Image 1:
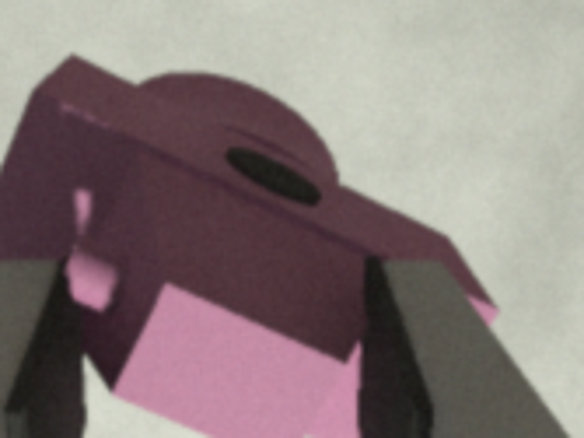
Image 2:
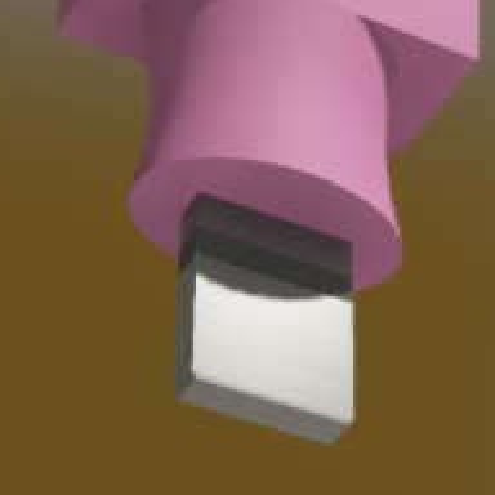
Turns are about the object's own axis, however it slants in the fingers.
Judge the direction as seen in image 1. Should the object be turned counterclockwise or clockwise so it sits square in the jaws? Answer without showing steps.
counterclockwise
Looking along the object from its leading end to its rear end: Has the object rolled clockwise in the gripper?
no
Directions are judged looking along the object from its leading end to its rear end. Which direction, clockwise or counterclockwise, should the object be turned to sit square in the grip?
clockwise
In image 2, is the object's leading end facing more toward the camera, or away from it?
toward
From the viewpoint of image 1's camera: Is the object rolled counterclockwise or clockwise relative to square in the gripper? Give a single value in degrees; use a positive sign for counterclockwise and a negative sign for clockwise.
-26
